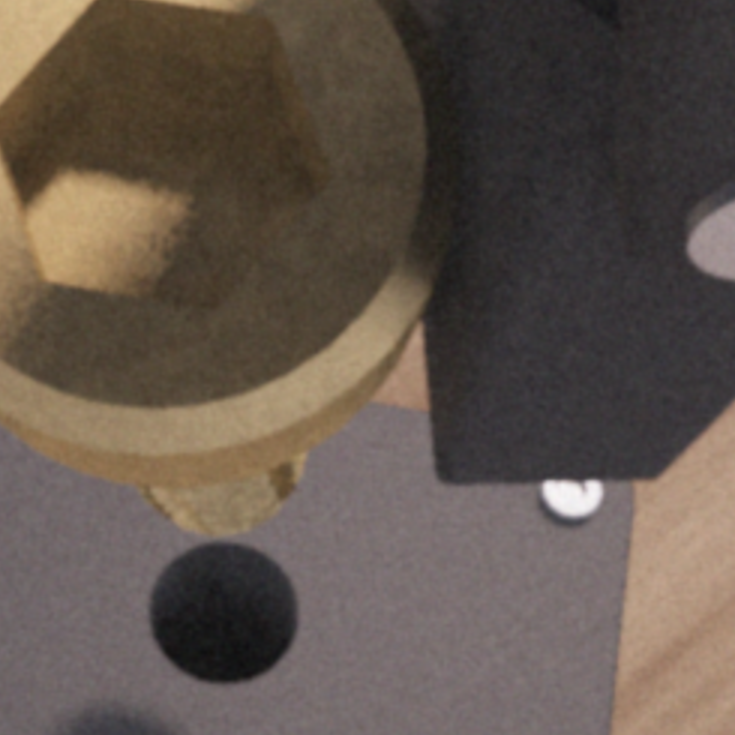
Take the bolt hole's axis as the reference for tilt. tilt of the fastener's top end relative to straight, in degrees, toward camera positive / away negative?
+16°
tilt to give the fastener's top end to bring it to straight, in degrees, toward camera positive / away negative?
-16°
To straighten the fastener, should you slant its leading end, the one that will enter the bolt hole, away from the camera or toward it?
toward
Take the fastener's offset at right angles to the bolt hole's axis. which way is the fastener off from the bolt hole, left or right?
left
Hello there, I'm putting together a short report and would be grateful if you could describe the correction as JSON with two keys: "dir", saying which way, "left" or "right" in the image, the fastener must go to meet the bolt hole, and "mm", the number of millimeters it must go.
{"dir": "right", "mm": 0.9}
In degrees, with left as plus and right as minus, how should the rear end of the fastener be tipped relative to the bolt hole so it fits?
-2°
